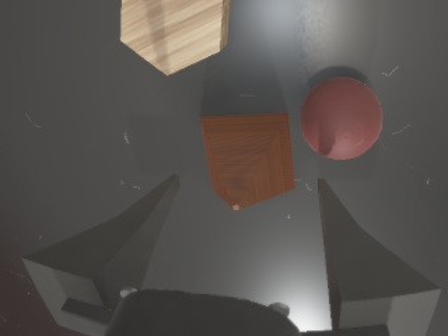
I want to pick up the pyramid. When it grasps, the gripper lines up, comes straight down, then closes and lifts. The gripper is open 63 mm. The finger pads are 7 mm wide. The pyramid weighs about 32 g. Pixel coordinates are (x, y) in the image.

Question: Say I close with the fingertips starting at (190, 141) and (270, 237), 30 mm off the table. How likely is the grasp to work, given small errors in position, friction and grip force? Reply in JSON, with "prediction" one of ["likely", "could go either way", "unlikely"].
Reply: {"prediction": "could go either way"}
